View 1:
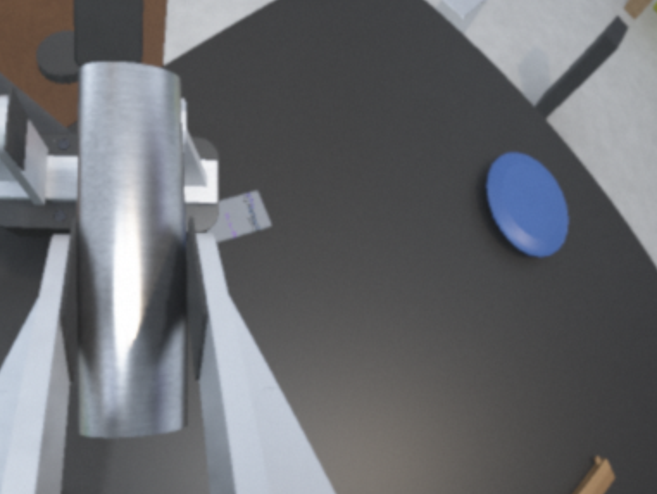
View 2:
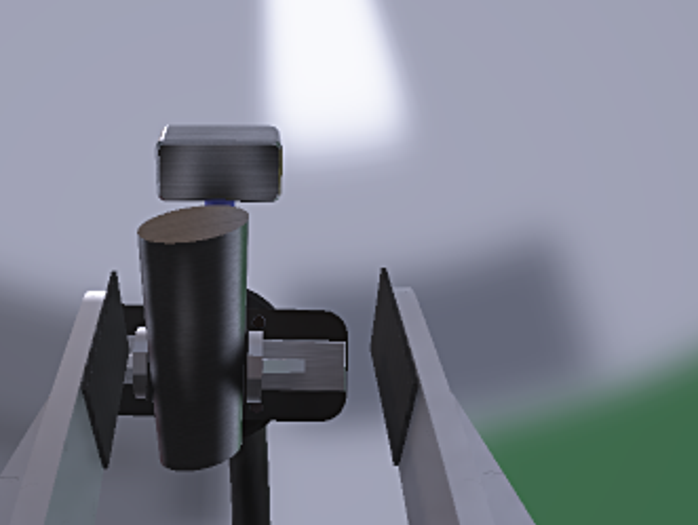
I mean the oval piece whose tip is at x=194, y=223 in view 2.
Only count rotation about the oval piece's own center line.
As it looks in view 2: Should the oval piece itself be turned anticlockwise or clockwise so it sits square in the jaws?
clockwise

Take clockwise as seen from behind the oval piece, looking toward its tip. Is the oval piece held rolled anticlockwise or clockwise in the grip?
clockwise
